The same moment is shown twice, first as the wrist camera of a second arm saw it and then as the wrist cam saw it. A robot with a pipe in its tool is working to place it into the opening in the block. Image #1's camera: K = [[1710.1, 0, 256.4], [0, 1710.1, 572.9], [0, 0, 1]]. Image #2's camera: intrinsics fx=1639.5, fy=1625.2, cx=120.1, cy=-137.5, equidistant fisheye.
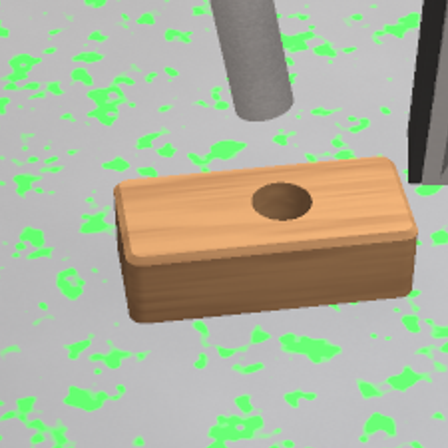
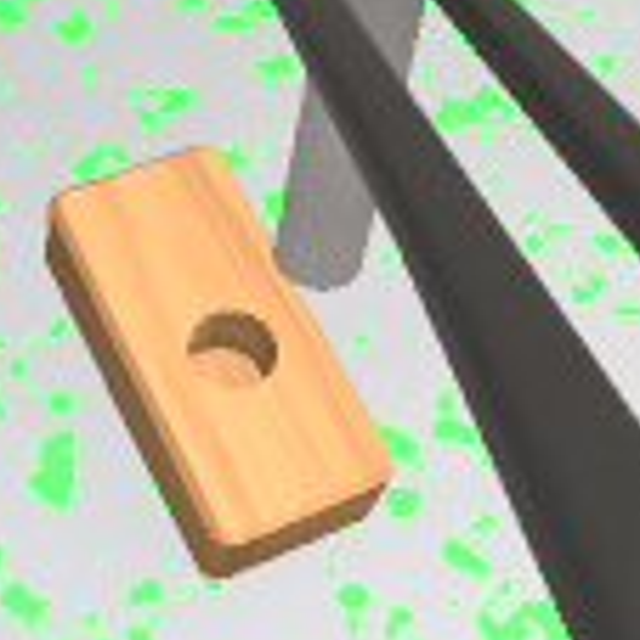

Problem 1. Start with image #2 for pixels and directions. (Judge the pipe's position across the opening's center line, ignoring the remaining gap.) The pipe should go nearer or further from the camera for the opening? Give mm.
Nearer, 8.5 mm.
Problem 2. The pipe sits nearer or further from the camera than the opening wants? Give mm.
Further, 8.5 mm.
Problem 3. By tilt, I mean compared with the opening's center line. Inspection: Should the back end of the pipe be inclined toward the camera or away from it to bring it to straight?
The back end should be inclined 11° toward the camera.
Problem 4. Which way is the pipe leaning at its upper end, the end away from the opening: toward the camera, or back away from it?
Back away from it
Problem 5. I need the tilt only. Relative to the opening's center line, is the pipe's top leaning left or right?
left
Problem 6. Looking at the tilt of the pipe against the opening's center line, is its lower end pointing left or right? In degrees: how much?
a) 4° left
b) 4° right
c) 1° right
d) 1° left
b
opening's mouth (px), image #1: [281, 201]
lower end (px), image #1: [264, 104]
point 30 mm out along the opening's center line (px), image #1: [285, 64]
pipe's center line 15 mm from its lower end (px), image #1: [248, 33]
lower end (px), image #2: [317, 256]
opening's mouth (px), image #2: [232, 349]
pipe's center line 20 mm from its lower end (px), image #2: [342, 143]
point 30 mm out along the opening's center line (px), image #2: [266, 235]
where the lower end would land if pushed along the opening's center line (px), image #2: [298, 310]
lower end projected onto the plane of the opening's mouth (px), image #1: [263, 168]
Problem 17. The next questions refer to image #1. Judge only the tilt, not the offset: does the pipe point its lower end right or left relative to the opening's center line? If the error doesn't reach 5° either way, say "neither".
right
